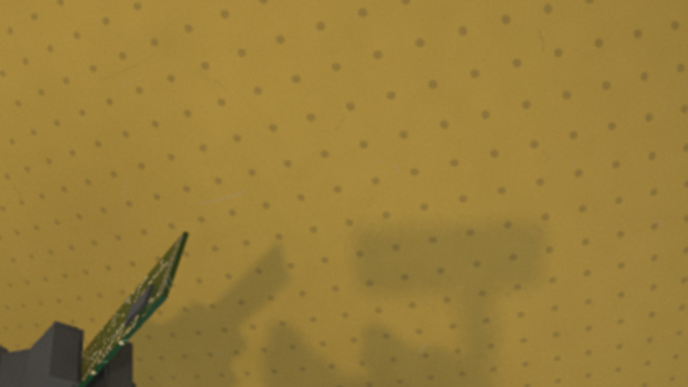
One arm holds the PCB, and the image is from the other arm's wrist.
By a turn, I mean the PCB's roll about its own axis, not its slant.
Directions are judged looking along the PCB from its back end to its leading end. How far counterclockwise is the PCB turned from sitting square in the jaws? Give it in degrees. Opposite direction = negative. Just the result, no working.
17
